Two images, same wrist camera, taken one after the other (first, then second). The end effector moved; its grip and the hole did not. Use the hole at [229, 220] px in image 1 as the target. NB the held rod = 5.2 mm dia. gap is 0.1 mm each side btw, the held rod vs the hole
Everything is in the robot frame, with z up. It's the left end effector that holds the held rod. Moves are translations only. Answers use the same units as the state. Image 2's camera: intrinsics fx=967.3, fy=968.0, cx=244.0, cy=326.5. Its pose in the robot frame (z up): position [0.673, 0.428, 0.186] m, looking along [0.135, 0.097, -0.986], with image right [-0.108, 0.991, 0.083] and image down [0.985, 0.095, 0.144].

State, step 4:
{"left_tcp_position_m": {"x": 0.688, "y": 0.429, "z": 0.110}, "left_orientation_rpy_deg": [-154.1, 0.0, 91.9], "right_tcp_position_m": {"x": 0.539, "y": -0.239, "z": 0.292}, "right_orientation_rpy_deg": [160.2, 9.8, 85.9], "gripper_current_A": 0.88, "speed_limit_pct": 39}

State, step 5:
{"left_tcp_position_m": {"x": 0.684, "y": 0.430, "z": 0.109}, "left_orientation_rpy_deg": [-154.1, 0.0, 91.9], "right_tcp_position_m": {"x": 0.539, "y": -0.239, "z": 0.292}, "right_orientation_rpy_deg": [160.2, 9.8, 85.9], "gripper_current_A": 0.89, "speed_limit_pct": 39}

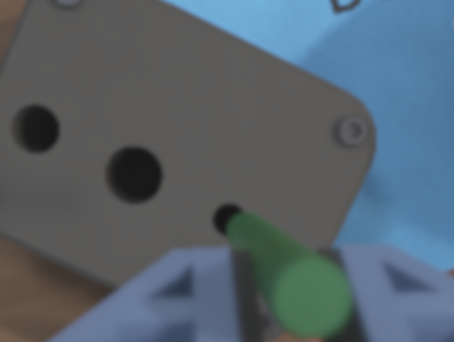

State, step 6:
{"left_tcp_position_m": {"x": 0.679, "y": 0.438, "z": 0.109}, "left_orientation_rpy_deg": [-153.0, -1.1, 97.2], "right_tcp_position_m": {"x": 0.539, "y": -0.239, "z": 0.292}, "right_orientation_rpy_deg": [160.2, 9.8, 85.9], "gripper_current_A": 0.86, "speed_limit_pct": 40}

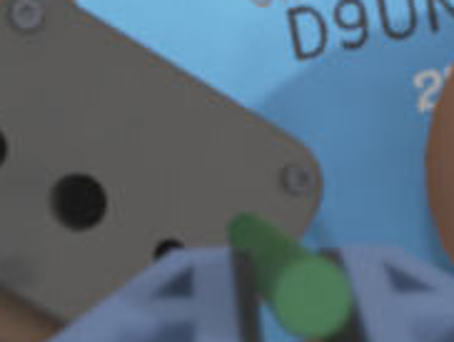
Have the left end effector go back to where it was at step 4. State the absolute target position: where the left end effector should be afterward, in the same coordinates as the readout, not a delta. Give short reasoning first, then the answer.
Now at {"x": 0.679, "y": 0.438, "z": 0.109}
Move by {"x": 0.009, "y": -0.009, "z": 0.001}
x: 0.679 + 0.009 = 0.688
y: 0.438 - 0.009 = 0.429
z: 0.109 + 0.001 = 0.110
So: {"x": 0.688, "y": 0.429, "z": 0.110}

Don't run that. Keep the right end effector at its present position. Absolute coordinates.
{"x": 0.539, "y": -0.239, "z": 0.292}
